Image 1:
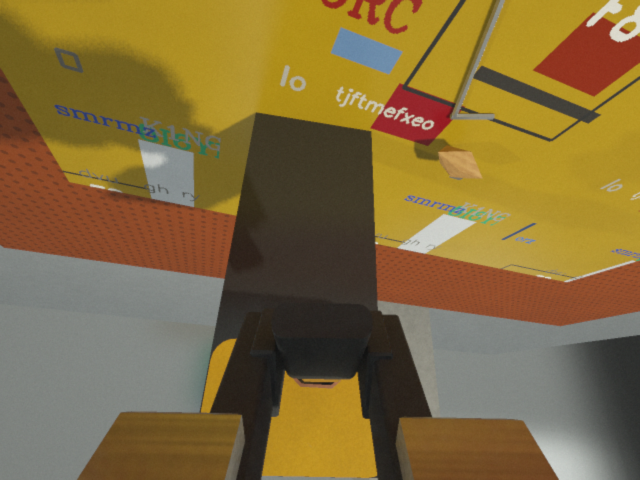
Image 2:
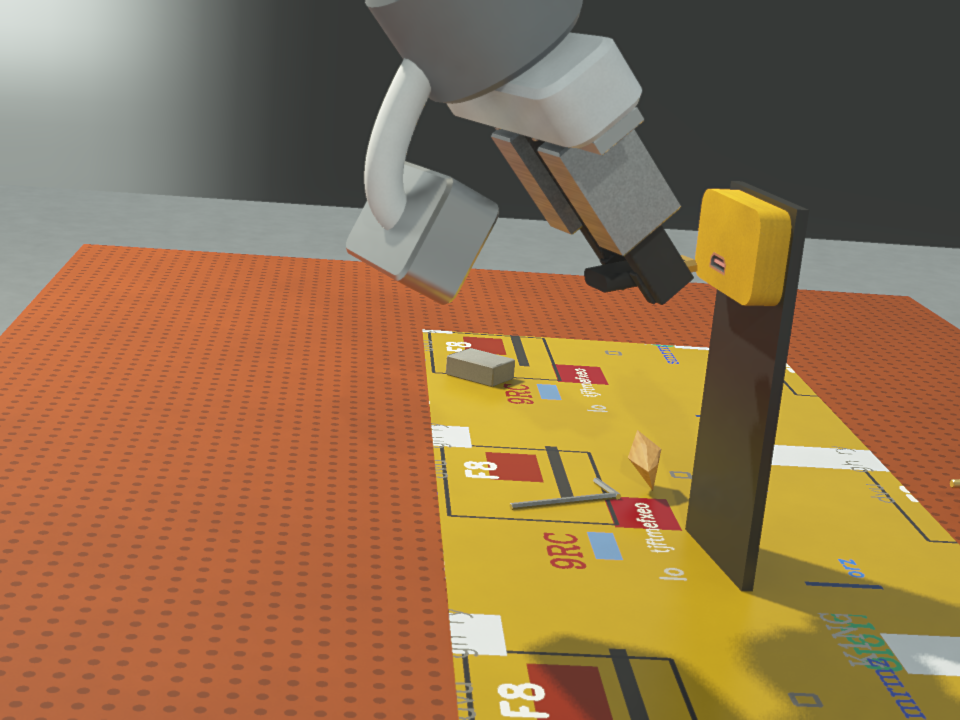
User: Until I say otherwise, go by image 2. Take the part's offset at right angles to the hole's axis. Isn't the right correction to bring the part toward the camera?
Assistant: No
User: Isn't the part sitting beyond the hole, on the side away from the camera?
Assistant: No
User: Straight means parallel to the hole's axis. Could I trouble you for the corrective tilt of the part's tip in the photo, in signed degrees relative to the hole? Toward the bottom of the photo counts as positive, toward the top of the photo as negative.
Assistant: +11°
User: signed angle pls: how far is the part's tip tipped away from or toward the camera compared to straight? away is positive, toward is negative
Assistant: +8°
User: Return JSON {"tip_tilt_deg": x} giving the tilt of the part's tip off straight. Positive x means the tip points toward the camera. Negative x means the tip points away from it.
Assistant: {"tip_tilt_deg": -8}
